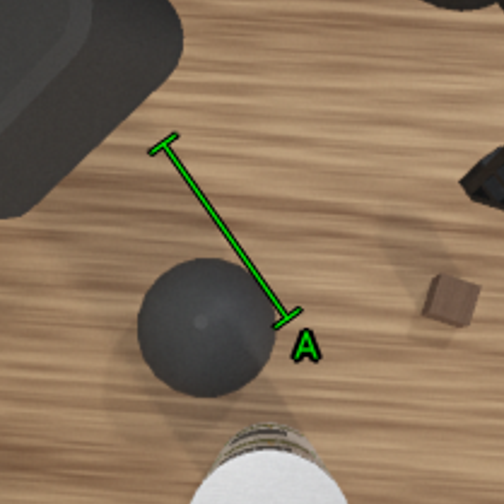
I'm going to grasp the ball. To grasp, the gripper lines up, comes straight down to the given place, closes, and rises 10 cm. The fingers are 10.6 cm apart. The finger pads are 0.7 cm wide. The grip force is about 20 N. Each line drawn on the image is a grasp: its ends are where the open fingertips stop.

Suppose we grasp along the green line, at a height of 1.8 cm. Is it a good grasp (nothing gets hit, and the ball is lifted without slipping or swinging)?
No.
